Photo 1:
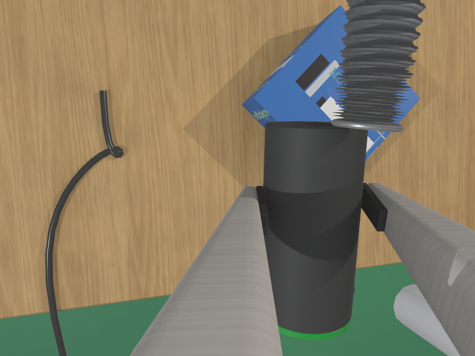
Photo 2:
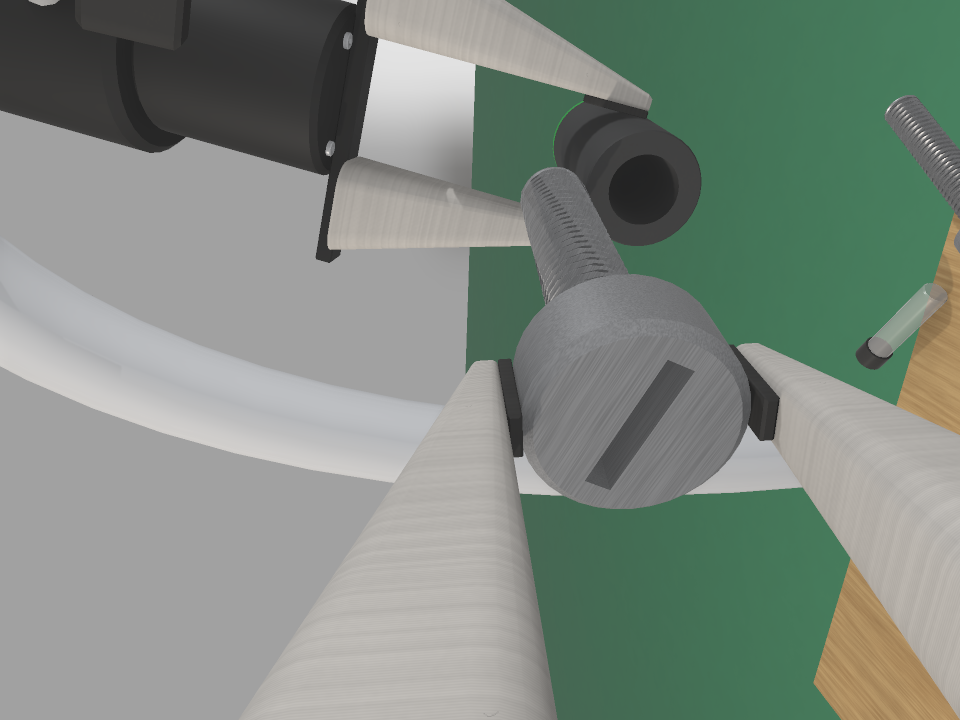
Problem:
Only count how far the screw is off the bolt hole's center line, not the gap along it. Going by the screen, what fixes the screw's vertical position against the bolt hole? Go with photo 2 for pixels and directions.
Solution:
Bring it higher
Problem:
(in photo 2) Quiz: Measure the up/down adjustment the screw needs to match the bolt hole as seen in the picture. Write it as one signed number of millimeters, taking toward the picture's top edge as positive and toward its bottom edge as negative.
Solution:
+2 mm
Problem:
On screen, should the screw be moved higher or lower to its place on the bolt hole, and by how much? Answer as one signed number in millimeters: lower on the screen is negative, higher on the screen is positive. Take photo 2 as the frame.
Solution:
+2 mm
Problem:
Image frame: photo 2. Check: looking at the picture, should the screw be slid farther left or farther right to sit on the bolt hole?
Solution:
Farther right
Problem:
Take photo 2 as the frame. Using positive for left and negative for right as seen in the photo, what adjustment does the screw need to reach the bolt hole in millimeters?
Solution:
-27 mm
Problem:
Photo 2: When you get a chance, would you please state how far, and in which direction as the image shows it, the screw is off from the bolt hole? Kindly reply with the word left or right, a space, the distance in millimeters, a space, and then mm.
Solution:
left 27 mm
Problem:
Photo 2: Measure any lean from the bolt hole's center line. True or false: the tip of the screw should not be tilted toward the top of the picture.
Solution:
True
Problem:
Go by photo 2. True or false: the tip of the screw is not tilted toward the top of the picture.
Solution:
False
